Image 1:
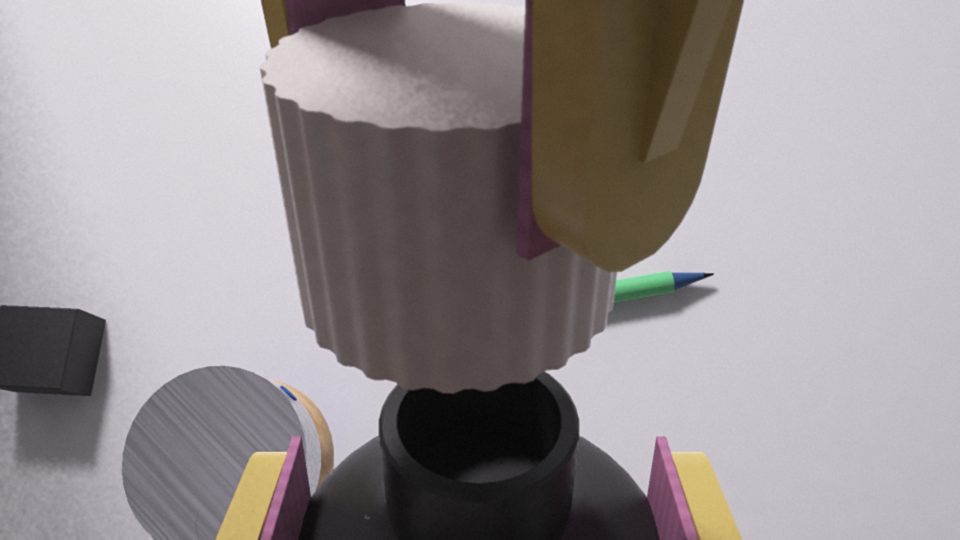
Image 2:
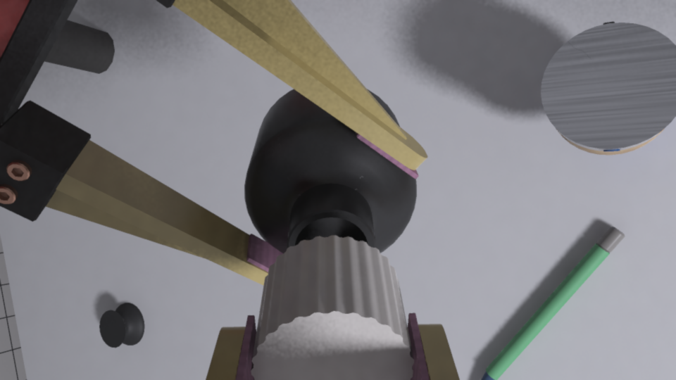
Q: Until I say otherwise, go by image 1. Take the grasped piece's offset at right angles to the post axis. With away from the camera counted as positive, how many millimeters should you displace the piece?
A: 1.7 mm

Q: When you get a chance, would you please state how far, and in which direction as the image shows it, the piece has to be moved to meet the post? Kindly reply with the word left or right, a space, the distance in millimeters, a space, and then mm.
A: right 2.0 mm
